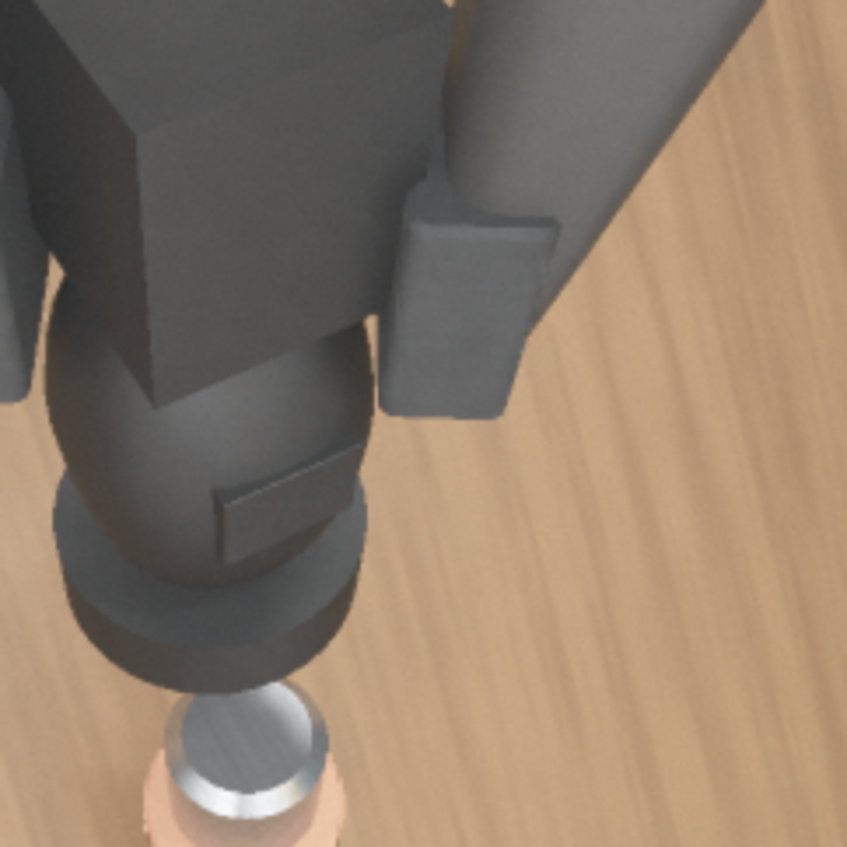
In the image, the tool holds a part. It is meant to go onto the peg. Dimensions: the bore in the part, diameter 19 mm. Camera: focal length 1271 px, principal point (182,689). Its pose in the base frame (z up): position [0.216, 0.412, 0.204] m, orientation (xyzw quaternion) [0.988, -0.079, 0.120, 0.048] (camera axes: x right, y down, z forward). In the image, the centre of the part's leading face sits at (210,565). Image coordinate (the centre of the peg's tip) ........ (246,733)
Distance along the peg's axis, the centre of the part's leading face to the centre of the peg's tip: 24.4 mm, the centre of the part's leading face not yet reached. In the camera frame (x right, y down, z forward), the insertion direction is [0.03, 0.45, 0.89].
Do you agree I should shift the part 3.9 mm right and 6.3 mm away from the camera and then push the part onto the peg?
No. That move goes the wrong way. Move the part 3.9 mm right and 6.3 mm toward the camera. Then push it straight on.
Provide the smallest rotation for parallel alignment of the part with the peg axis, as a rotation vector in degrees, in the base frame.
[0, 0, 0]
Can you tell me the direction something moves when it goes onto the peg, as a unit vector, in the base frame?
[0.16, -0.55, -0.82]
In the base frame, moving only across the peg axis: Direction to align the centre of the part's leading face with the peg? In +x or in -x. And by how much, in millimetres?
1.9 mm +x
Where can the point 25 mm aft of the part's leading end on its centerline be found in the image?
(208,392)
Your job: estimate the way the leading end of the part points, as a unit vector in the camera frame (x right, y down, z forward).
[0.03, 0.45, 0.89]
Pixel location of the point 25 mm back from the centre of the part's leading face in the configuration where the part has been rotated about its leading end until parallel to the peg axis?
(208,392)
